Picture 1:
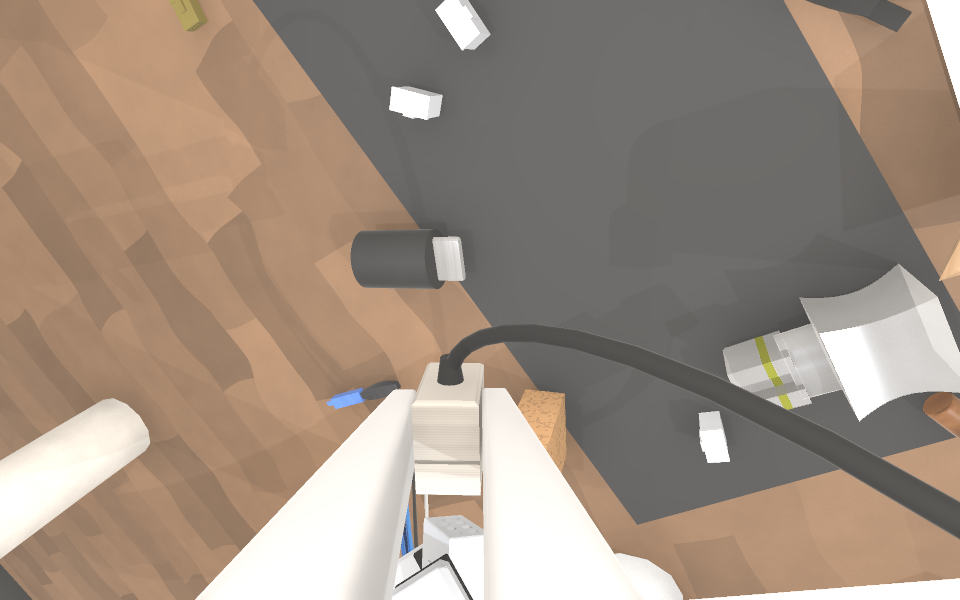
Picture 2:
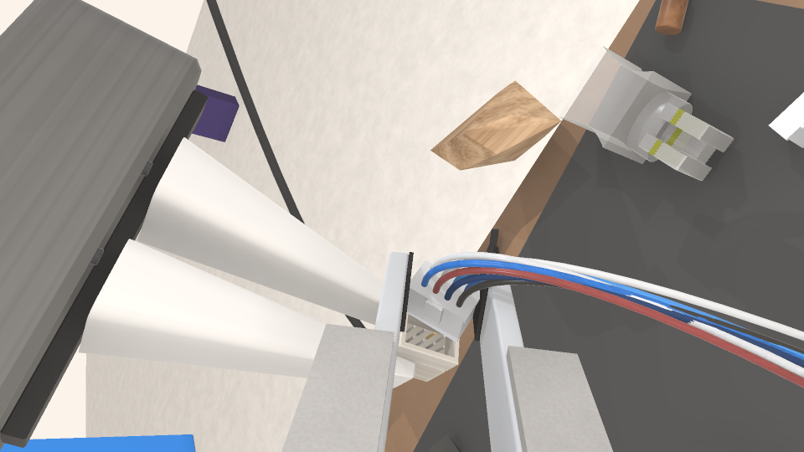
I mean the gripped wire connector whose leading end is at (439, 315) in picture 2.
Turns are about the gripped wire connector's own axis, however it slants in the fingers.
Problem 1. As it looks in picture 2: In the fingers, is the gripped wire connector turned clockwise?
Yes
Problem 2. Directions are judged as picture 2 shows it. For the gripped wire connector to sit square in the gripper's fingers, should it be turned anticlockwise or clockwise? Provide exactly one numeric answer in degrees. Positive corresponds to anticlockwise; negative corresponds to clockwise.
26
